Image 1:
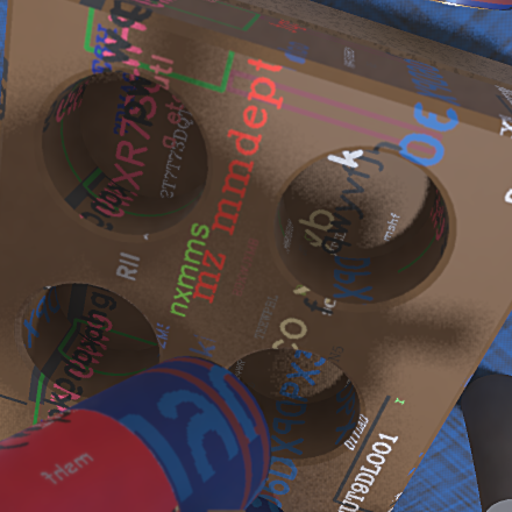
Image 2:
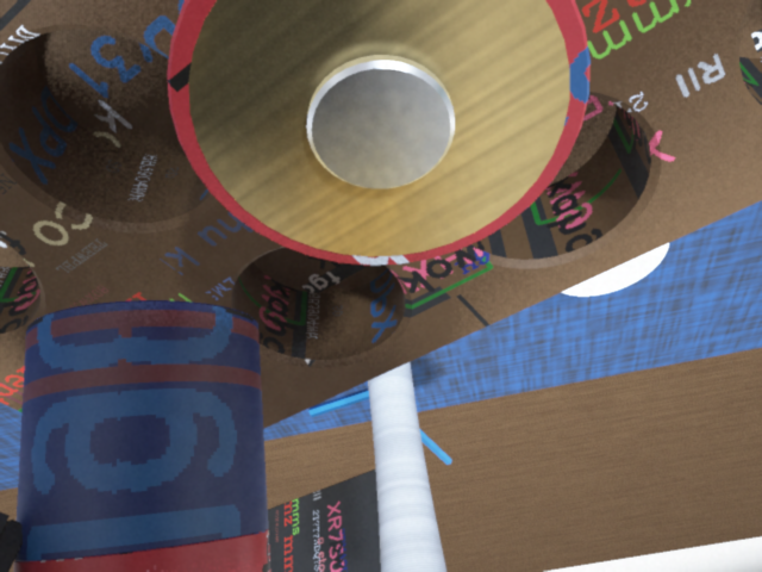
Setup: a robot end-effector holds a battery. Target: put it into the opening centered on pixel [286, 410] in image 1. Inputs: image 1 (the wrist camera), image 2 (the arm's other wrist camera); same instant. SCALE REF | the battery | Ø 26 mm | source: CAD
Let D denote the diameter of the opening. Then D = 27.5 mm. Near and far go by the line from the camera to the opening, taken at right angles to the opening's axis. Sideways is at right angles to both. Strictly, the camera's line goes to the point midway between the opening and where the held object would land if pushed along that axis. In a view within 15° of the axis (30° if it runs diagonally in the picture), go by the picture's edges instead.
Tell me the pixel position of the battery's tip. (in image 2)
x=148, y=328
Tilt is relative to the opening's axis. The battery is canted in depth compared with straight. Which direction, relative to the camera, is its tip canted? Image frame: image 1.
Away from the camera
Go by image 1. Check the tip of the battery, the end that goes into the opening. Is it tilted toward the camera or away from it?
Away from it
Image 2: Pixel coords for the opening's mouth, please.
x=110, y=142
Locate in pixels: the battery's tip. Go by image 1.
x=199, y=434
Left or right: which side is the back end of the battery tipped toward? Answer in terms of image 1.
Left
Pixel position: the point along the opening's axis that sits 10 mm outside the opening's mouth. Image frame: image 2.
x=87, y=193
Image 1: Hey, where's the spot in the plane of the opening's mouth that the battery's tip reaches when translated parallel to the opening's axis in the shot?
x=218, y=366
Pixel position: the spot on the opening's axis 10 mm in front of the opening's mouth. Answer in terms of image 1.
x=281, y=450
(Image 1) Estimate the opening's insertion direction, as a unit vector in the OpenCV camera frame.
[0.15, -0.45, 0.88]
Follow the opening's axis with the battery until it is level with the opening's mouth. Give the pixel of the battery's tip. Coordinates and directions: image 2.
x=174, y=234
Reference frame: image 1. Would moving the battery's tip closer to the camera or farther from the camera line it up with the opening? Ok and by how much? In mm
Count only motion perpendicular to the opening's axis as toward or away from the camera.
7 mm farther
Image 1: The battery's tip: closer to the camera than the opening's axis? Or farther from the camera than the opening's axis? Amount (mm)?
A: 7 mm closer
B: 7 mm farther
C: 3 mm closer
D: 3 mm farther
A
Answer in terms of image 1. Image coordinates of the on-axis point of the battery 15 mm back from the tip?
x=142, y=476
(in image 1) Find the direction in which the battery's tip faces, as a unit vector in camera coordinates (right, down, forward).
[0.47, -0.11, 0.88]
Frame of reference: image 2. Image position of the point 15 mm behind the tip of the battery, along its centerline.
x=149, y=456
